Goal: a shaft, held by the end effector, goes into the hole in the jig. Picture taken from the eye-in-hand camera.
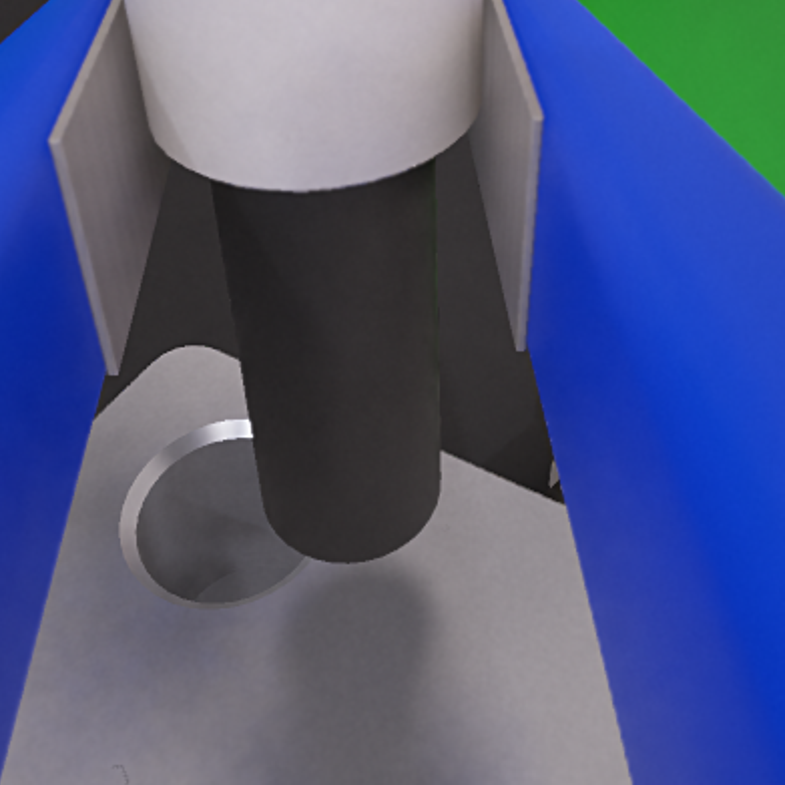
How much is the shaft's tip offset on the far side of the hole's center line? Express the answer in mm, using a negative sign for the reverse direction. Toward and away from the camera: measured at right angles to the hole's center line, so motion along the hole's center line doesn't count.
-9.4
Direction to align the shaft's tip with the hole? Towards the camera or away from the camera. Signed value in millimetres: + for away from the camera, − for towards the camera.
9.4
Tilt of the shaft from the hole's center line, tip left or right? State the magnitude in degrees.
Right, 0.5°
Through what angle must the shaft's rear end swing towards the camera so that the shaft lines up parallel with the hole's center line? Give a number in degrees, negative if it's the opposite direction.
1.3
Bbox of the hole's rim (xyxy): [134, 429, 321, 594]
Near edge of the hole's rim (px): (234, 592)
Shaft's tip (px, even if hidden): (352, 494)
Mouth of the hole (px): (228, 505)
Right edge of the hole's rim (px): (320, 486)
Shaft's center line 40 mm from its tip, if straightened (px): (328, 151)
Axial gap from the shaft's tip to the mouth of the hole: 10.5 mm
